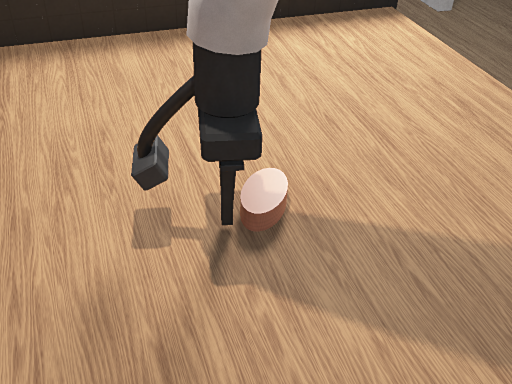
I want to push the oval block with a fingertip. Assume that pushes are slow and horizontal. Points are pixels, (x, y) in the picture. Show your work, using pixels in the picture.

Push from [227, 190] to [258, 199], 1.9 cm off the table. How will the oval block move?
Center of mass: [264, 198]
Looking along the push, its line passes 1.2 cm right of the center of mass.
Pushing on the right turns it counterclockwise.
Answer: It slides, and turns counterclockwise by about 30° (seen from above).
